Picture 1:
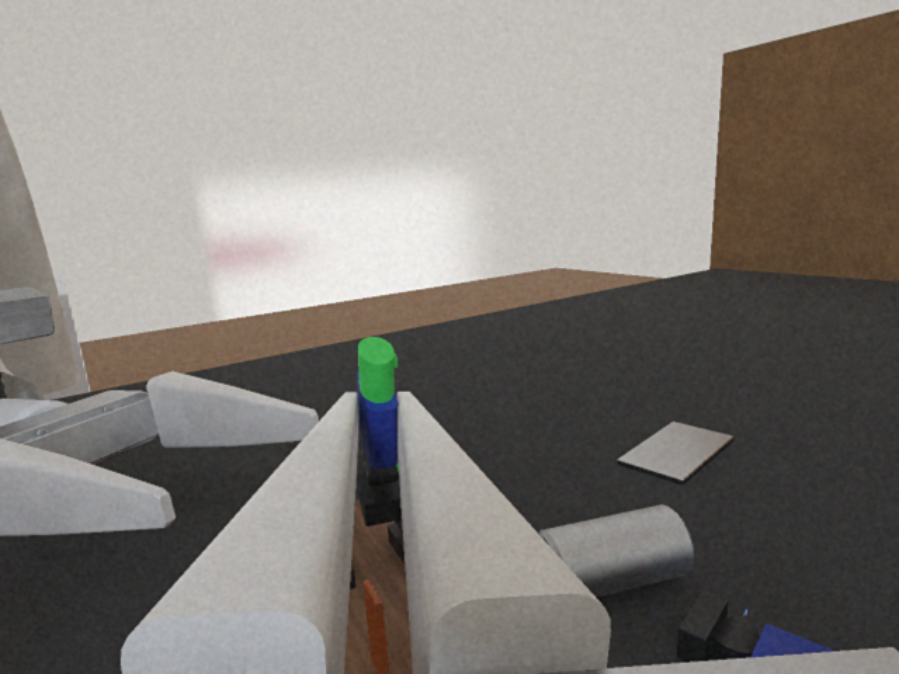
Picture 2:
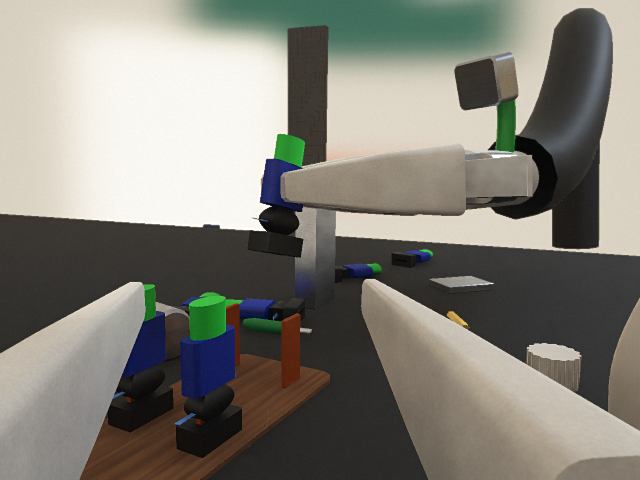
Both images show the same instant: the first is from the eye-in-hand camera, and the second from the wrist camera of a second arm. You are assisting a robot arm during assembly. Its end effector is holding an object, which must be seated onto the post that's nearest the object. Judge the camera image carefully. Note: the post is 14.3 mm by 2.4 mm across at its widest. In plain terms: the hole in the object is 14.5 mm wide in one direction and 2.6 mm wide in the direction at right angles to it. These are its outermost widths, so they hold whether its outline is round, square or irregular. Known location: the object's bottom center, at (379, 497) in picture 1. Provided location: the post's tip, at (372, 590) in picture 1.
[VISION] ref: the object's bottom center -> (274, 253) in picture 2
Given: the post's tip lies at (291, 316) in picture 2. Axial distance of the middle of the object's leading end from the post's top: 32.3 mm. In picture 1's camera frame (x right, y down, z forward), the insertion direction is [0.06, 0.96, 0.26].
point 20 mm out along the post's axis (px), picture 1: (366, 540)
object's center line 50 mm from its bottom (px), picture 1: (376, 373)
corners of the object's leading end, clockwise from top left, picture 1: (353, 476), (391, 470), (407, 519), (365, 527)
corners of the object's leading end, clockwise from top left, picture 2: (246, 249), (267, 252), (301, 257), (281, 255)
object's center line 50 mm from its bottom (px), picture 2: (288, 155)
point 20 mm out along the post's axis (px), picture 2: (291, 278)
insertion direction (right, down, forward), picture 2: [-0.01, 0.99, 0.15]
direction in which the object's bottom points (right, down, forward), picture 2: [-0.14, 0.99, -0.06]
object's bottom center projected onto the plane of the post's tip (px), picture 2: (274, 316)
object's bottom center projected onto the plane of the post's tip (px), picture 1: (386, 576)
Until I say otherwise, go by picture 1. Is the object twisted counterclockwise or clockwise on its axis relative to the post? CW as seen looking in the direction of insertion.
clockwise
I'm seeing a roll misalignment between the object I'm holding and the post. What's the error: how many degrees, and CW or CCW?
10° CW
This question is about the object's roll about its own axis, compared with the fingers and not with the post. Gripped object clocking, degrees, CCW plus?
+11°
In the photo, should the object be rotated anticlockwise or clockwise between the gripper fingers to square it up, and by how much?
It should be rotated 11° clockwise between the fingers.
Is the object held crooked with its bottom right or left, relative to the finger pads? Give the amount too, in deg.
right, 1°
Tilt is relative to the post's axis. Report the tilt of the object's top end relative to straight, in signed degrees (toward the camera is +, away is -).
+13°
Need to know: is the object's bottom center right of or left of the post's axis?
right
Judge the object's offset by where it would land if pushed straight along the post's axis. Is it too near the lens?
No
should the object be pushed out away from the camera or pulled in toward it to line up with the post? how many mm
pulled in toward the camera, 6.2 mm
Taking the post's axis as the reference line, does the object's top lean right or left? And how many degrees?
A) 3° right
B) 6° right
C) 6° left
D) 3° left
A
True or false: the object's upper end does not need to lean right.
true
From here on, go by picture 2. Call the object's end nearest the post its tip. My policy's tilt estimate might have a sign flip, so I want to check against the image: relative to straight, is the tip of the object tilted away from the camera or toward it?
The tip is tilted toward the camera.
